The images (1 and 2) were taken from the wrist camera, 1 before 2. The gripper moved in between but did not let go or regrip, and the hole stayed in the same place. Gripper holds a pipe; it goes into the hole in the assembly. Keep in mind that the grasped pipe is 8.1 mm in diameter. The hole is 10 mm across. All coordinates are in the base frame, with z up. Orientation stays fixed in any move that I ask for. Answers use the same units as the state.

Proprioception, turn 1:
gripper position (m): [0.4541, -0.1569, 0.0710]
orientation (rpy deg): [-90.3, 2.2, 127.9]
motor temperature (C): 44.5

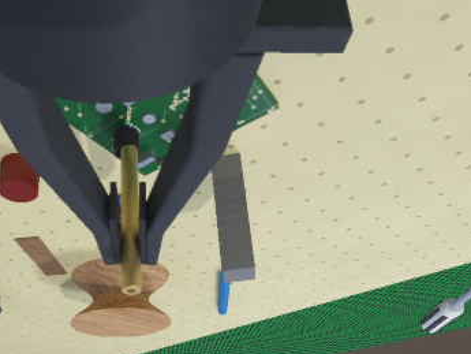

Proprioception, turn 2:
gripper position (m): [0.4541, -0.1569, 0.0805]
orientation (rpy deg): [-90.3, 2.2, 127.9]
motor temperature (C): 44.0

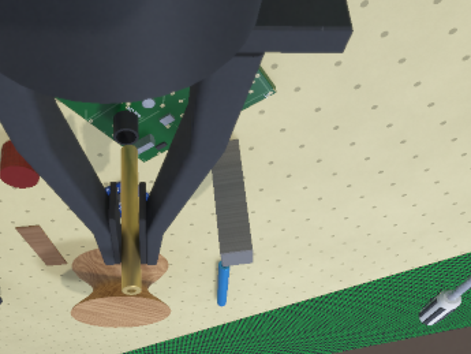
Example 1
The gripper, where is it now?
[0.4541, -0.1569, 0.0805]

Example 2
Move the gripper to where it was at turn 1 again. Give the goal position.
[0.4541, -0.1569, 0.0710]
